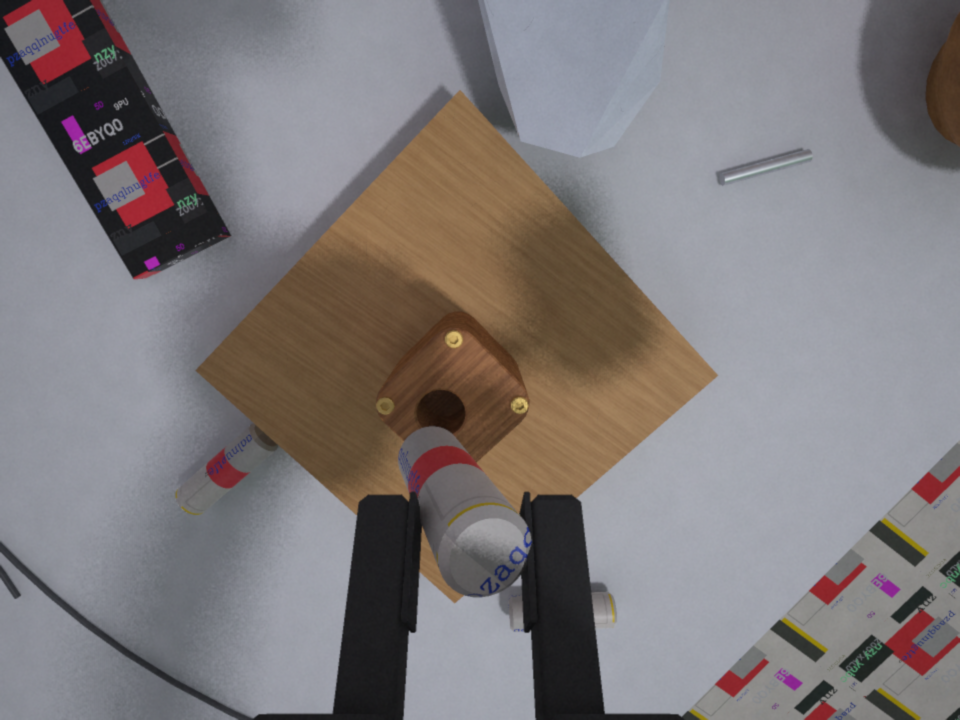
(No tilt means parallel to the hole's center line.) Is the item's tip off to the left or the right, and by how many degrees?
The left, 15°
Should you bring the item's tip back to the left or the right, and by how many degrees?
The right, 15°
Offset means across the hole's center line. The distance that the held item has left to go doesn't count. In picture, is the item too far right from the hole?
No
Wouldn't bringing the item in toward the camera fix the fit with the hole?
No
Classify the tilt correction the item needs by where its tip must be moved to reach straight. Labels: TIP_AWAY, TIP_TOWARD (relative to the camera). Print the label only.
TIP_TOWARD
